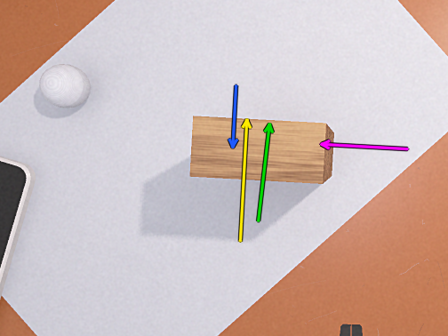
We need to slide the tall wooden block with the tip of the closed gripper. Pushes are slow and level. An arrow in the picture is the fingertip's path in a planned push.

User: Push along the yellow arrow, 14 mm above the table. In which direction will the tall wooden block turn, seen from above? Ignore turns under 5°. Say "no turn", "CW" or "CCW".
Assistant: CW
